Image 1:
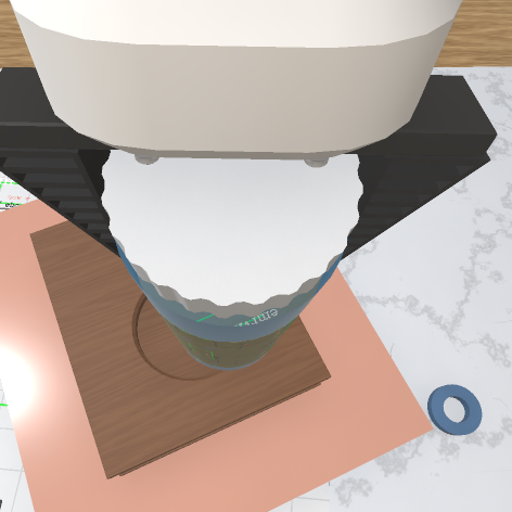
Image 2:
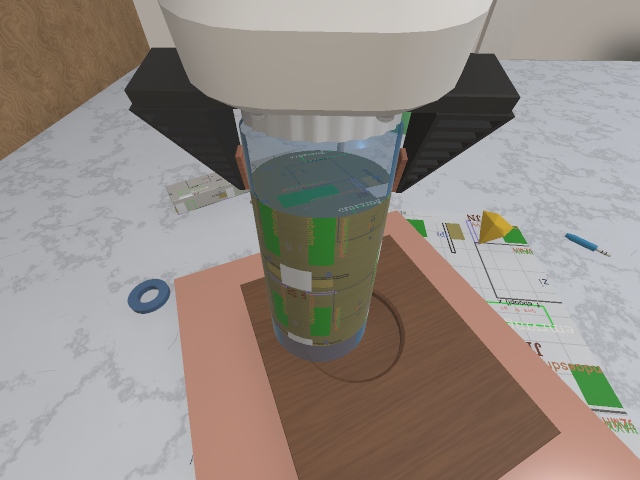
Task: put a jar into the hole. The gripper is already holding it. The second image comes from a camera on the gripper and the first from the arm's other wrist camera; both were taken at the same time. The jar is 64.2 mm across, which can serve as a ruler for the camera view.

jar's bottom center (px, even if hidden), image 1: (227, 318)
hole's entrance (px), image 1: (191, 321)
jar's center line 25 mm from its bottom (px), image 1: (227, 308)
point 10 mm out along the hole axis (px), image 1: (190, 316)
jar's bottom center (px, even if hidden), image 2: (319, 319)
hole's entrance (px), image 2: (351, 326)
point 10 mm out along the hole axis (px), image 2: (352, 319)
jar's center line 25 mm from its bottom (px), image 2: (319, 296)
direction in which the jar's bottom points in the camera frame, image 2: [-0.01, 0.77, 0.64]
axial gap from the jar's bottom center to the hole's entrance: 8.5 mm
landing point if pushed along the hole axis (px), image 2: (319, 324)
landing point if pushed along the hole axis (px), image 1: (227, 323)
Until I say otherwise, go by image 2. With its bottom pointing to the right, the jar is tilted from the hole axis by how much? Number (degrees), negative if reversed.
1.3
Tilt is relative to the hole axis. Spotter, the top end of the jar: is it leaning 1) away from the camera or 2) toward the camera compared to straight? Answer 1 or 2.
1
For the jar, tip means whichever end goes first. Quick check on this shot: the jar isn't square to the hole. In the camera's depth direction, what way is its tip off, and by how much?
Toward the camera, 6.9°
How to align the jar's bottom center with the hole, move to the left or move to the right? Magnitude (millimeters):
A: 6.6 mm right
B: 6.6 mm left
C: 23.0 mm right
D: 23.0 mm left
C
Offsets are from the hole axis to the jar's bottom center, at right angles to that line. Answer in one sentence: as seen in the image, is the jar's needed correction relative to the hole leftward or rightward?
Its needed correction is rightward.
